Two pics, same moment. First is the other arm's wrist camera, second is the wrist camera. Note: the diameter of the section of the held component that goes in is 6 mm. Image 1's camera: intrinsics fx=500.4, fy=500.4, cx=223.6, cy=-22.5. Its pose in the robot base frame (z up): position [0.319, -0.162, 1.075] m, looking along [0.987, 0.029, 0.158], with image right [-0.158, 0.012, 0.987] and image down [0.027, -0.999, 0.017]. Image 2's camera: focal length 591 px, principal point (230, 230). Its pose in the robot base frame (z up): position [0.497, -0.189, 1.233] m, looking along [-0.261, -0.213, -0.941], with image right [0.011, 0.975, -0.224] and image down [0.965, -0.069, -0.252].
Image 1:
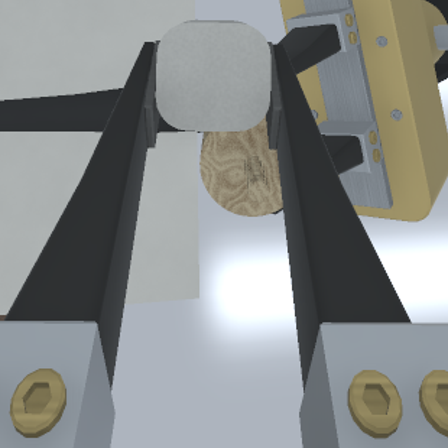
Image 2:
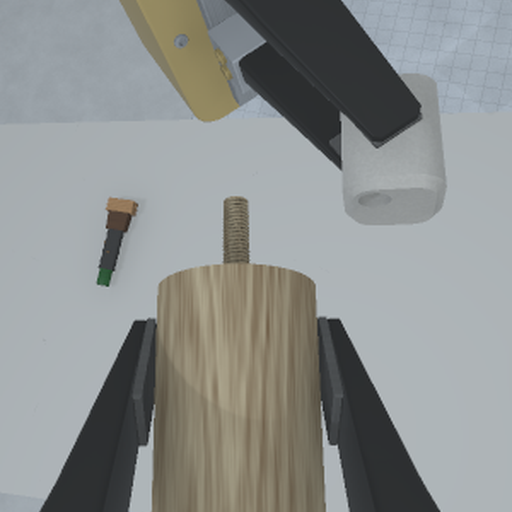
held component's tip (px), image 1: (258, 192)
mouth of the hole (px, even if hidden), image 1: (231, 78)
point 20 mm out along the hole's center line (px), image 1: (229, 70)
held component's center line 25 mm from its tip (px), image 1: (252, 159)
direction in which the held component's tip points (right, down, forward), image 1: [0.02, 0.00, -1.00]
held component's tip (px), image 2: (235, 201)
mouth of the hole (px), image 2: (374, 200)
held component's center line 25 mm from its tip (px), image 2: (236, 306)
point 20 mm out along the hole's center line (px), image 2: (378, 283)
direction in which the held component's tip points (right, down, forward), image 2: [0.00, -0.92, 0.40]
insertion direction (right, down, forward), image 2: [0.05, -0.92, 0.38]
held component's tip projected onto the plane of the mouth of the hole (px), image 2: (236, 192)
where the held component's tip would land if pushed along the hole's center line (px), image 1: (259, 195)
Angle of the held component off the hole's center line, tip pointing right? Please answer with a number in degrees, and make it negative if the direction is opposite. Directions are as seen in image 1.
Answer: 0
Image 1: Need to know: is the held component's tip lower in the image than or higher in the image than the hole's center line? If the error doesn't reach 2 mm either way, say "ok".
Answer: lower
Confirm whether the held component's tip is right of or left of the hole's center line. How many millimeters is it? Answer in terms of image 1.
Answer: right, 7.6 mm
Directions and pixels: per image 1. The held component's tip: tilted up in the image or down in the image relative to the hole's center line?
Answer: down
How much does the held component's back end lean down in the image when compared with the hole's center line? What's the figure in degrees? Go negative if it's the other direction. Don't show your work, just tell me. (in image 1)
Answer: -3
